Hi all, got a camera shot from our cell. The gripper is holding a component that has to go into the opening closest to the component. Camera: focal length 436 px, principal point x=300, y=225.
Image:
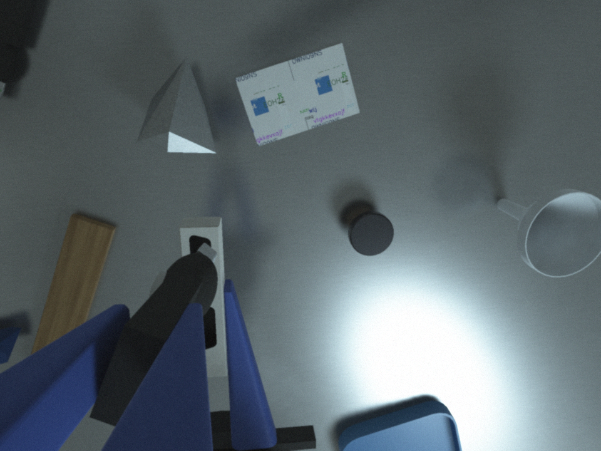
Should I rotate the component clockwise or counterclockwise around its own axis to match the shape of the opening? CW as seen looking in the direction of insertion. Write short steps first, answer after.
Across its tip, its midline runs from x=194, y=266 to x=209, y=272
Matched to the opening, that would run from x=194, y=269 to x=210, y=269
So it's rolled about 24° clockwise
=> counterclockwise

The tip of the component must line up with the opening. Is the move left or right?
left

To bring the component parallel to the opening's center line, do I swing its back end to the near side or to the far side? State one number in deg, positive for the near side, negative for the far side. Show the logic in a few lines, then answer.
Tip at x=202, y=269
50 mm back along its center line: x=167, y=320
If it were straight, that would be at x=184, y=332
The difference has a component of 7.4 px to the near side
At about 3.16 px/mm, that's 7.4 / 3.16 = 2.3 mm
Its back end leans asin(2.3 / 50) = 3° that way, so its tip points to the far side
=> -3

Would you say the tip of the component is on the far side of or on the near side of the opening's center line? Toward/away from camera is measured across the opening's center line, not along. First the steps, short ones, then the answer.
Tip at x=202, y=269, opening at x=201, y=260
Gap along the axis ≈ 23.3 mm
Pushed straight in, it lands at x=207, y=250
Its miss has a component of 11.7 px to the near side
Scale that way ≈ 2.1 px/mm
Offset = 11.7 / 2.1 = 5.6 mm
=> near side

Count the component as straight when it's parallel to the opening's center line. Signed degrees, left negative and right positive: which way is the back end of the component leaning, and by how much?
-6°

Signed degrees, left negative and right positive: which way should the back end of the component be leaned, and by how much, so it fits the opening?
+6°
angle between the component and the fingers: 0 deg
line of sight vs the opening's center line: 21 deg
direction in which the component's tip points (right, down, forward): [-0.02, -0.19, 0.98]
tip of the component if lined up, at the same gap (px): x=195, y=280
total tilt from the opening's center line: 7 deg
